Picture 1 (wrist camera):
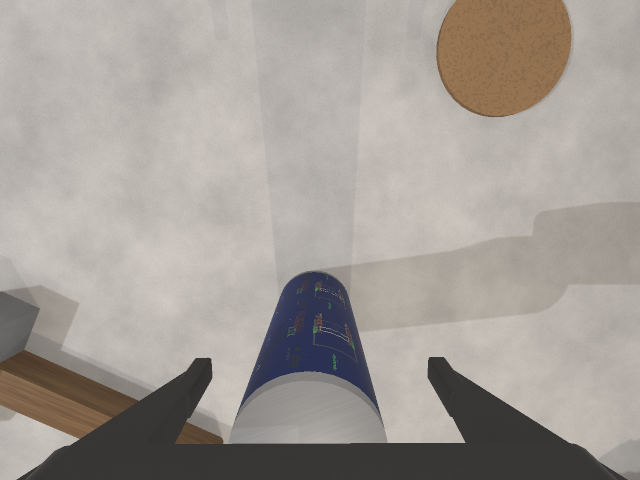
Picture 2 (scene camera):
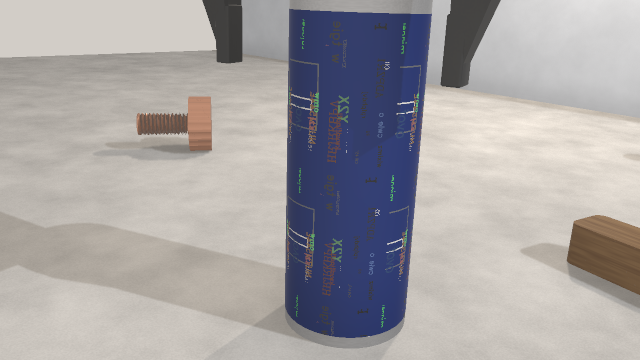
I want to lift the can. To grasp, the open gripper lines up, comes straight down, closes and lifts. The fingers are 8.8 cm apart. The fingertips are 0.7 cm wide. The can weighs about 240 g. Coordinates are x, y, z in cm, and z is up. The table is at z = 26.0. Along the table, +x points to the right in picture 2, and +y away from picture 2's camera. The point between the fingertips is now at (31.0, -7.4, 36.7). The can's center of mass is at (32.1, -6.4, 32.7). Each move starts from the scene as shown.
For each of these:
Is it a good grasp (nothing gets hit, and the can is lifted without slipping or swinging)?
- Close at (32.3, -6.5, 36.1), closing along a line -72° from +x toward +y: Yes
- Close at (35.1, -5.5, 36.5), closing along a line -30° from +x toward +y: No
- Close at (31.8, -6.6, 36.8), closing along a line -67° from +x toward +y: Yes
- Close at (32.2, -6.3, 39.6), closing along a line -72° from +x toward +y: No
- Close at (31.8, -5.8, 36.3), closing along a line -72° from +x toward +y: Yes
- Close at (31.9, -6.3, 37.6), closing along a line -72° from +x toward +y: Yes
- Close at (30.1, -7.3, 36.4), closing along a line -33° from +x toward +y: No
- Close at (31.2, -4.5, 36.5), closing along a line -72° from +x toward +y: No
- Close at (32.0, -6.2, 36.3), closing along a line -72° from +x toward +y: Yes
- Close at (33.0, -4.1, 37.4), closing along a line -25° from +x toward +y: No
